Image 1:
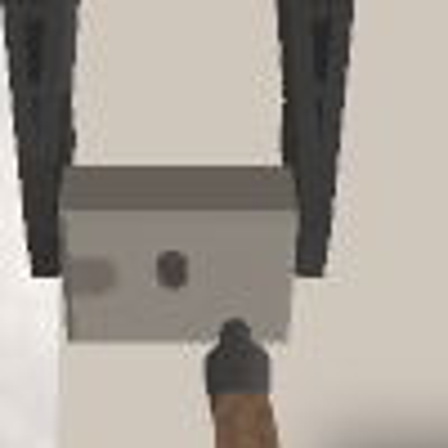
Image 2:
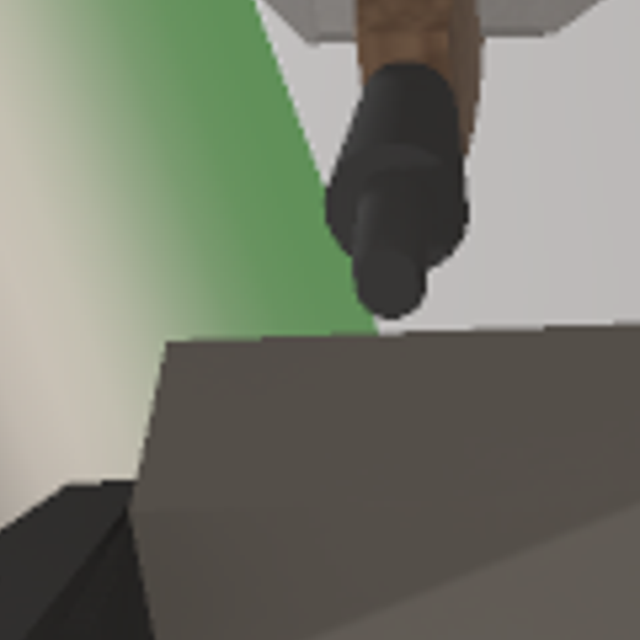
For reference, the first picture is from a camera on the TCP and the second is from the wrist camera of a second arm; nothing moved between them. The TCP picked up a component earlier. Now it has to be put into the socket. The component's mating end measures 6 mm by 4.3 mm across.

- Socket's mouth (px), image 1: [171, 271]
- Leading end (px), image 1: [234, 334]
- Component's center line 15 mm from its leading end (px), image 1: [239, 398]
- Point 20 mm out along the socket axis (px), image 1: [170, 344]
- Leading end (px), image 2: [387, 285]
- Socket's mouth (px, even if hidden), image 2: [526, 452]
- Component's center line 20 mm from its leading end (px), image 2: [407, 117]
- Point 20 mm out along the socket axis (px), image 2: [534, 255]
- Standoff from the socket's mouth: 17.4 mm
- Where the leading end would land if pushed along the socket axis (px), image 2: [367, 458]
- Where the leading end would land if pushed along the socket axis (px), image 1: [230, 271]
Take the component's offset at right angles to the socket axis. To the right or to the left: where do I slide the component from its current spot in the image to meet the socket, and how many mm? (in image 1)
To the left, 8.8 mm
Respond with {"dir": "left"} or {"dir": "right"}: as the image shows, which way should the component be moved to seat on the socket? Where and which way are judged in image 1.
{"dir": "left"}
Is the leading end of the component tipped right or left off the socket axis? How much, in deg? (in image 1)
0°
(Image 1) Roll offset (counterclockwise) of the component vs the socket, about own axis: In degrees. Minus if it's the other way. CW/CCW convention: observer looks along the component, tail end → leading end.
0
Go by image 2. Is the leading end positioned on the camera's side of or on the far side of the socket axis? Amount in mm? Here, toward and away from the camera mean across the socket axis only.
1.4 mm to the far side
